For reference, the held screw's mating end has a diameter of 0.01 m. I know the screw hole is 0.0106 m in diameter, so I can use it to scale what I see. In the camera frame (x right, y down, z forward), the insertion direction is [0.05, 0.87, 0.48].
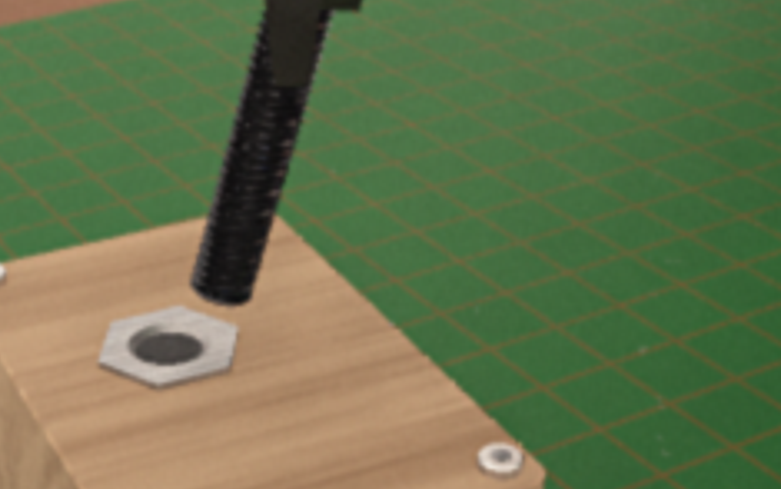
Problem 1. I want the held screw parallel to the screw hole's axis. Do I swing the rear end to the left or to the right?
Left
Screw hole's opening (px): [169, 343]
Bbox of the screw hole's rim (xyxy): [134, 326, 203, 361]
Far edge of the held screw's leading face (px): [219, 275]
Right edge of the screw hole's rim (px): [203, 342]
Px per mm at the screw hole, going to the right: 6.5
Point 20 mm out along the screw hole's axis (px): [162, 228]
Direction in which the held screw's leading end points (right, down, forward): [-0.22, 0.85, 0.47]
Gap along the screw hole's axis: 9.2 mm
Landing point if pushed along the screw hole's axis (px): [222, 343]
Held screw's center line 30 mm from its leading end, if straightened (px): [213, 107]
